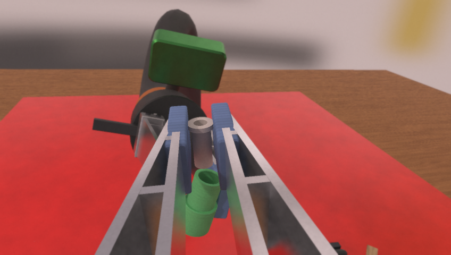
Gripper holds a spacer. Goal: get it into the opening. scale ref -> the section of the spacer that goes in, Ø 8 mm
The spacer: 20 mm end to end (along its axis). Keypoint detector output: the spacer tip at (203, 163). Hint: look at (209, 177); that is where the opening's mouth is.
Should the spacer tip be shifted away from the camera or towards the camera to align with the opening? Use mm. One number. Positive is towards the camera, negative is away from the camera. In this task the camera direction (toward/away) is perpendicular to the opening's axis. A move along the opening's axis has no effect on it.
-5.0

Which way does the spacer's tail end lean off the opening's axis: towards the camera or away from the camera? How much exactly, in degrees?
Towards, 6°

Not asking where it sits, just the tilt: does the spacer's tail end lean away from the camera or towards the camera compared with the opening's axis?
Towards

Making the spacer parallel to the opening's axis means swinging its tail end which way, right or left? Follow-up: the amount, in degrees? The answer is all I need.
Right, 18°

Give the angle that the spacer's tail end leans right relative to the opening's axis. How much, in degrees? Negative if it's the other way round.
-18
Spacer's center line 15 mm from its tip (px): (201, 133)
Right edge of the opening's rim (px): (219, 180)
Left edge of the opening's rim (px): (198, 173)
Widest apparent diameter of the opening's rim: 22 px
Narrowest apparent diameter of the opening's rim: 12 px
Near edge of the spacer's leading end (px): (202, 168)
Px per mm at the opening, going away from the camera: 1.2
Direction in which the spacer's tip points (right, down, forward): [0.03, 0.88, 0.47]

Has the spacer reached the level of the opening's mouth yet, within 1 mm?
No
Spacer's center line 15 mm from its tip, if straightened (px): (213, 133)
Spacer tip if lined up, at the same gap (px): (214, 161)
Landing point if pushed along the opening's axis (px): (198, 179)
